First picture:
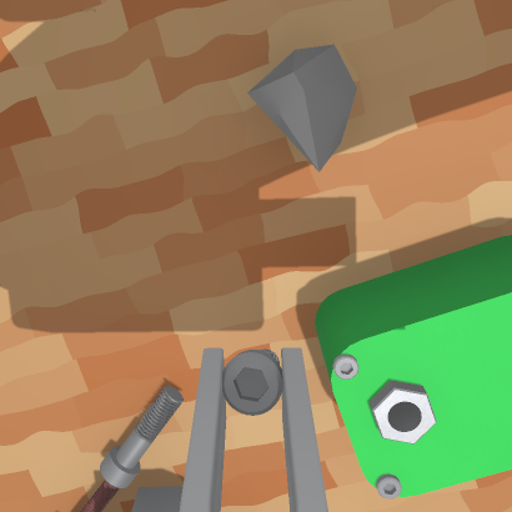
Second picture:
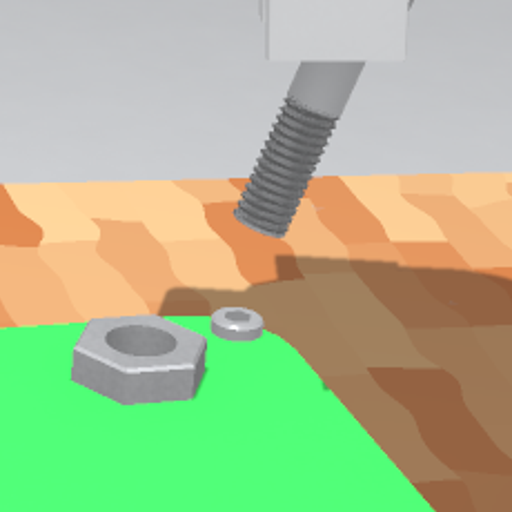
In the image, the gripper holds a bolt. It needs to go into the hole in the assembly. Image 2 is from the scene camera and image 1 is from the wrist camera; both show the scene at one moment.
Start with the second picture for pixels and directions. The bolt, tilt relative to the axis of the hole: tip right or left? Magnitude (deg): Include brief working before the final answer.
Tip at (258, 225)
20 mm back along its center line: (319, 91)
If it were straight, that would be at (272, 84)
The difference has a component of 48.1 px right
At about 7.63 px/mm, that's 48.1 / 7.63 = 6.3 mm
Its rear end leans asin(6.3 / 20) = 18° that way, so its tip points left
Answer: Left, 18°

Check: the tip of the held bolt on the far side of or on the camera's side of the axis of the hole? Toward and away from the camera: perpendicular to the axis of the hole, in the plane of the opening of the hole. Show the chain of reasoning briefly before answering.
The second picture: tip at (258, 225), hole at (141, 340)
The first picture: tip at (264, 364), hole at (404, 416)
Let g be the gap along the axis, d the offset away from the second picture's camera, and s the offset to the right in the second picture
s ≈ 13.4 mm
In the second picture it looks 16.7 mm out along the axis: 0.9 g + 0.43 d - 0.01 s = 16.7
In the first picture it looks -26.5 mm across the axis (right is positive): -0.89 d + 0.46 s = -26.5
Solving: g = 1.2 mm, d = 36.7 mm
Answer: Far side

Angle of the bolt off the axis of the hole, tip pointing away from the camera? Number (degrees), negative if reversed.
-7
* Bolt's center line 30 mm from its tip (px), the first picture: (254, 378)
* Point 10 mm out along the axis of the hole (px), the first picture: (414, 437)
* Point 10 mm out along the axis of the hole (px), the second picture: (147, 264)
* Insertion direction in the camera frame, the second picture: [-0.07, 0.93, 0.37]
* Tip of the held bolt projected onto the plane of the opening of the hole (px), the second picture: (257, 234)
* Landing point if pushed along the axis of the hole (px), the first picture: (264, 361)

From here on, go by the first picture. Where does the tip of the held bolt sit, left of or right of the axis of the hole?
Left

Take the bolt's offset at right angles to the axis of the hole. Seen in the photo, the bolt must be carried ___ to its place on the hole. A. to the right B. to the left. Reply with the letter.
A
